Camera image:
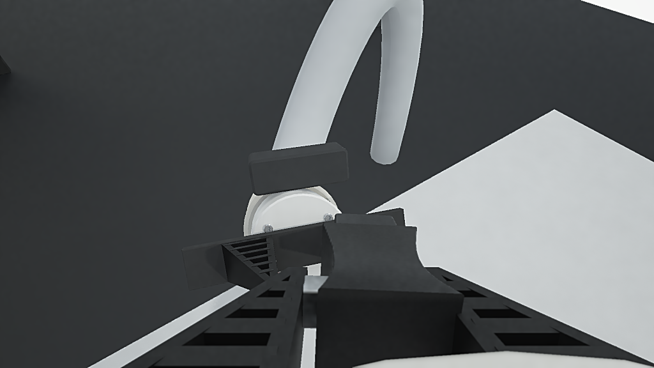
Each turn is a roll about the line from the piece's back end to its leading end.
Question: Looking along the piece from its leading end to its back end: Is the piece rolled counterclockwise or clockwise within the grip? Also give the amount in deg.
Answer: counterclockwise, 3 deg
